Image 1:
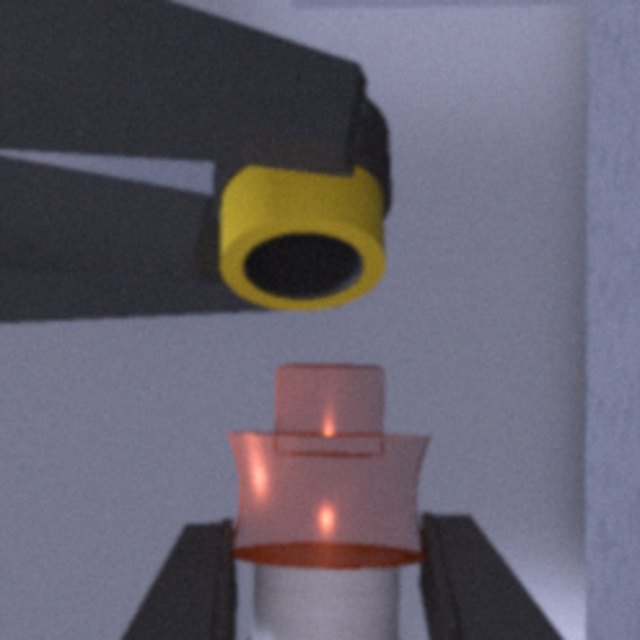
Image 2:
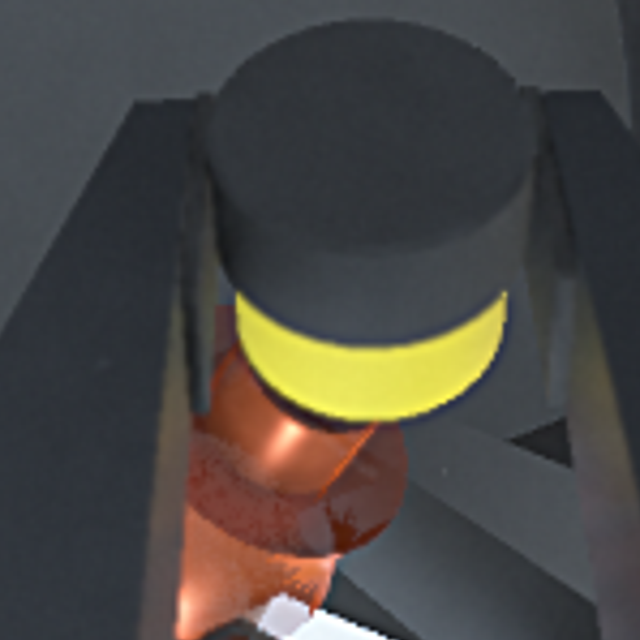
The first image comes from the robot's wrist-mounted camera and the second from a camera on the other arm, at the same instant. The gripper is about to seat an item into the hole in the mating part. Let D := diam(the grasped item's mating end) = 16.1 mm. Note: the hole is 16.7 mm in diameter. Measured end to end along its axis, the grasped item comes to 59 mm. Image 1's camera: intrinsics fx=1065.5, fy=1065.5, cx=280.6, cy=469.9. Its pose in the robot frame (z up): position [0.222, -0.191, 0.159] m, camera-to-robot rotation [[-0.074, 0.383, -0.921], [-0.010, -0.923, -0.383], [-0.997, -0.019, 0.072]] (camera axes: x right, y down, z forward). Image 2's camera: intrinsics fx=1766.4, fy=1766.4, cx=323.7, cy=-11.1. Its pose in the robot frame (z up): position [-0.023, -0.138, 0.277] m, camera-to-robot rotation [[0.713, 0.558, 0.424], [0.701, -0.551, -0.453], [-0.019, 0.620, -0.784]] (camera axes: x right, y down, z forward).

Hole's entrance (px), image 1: [303, 267]
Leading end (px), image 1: [330, 366]
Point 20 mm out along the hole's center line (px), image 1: [304, 388]
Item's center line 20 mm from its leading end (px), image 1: [328, 501]
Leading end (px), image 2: [317, 367]
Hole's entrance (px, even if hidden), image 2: [370, 307]
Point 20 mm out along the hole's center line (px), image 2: [369, 435]
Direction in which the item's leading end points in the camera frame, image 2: [0.42, -0.71, -0.57]
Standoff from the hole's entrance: 13.9 mm
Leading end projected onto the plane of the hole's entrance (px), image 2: [314, 276]
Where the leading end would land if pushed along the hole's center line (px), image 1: [328, 286]
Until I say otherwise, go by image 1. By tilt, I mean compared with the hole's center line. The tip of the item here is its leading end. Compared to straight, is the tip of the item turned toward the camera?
Yes
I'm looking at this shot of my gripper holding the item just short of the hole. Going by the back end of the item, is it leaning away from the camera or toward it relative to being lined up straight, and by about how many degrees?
Away from the camera, 26.0°
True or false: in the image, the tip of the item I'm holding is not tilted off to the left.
True
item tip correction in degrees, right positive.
-2.0
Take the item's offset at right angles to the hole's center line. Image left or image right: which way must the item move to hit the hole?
Image left
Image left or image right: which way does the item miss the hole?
Image right
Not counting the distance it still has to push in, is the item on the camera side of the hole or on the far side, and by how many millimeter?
On the far side, 5.1 mm.
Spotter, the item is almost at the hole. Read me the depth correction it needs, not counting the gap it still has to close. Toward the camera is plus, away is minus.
+5.1 mm
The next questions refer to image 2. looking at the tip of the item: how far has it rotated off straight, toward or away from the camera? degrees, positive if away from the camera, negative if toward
+2.2°
